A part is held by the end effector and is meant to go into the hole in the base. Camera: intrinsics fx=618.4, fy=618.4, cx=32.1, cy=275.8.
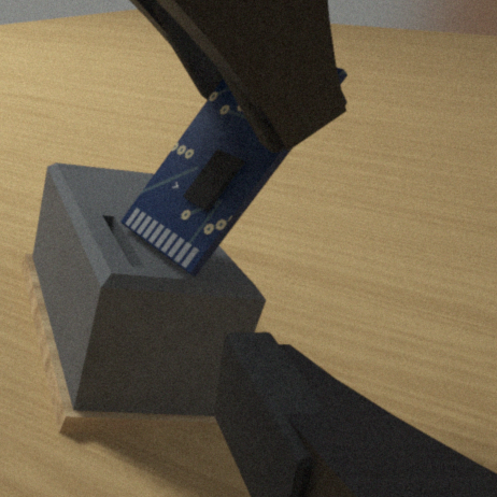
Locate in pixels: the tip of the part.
[154, 247]

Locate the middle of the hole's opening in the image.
[121, 239]

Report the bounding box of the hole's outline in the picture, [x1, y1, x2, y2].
[102, 215, 145, 267]

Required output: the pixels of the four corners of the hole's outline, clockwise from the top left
[102, 215], [113, 216], [145, 267], [131, 266]

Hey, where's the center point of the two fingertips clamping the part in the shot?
[264, 99]

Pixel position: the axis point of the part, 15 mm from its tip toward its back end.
[206, 177]

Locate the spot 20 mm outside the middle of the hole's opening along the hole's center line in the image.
[146, 132]

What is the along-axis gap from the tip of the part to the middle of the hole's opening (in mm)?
1.3 mm

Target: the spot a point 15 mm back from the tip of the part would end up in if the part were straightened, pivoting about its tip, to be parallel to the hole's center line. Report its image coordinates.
[175, 166]

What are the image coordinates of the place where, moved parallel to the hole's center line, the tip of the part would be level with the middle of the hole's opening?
[152, 254]

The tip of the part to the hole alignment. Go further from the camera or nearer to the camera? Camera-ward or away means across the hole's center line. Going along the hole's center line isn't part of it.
Further

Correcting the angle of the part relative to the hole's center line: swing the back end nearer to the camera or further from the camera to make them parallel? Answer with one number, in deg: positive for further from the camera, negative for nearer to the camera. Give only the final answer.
-20

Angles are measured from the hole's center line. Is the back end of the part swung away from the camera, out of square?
Yes

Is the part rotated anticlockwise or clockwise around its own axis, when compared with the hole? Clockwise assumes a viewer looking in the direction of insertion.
Anticlockwise

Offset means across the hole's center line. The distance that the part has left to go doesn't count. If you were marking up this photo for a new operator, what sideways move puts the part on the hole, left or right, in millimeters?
Left, 6.1 mm

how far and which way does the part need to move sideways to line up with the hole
6.1 mm left

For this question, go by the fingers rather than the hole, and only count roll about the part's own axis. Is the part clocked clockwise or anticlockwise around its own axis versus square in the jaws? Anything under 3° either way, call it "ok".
Anticlockwise

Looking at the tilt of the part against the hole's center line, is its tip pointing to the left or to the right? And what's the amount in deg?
Left, 22°

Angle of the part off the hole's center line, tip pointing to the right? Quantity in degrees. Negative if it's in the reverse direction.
-22
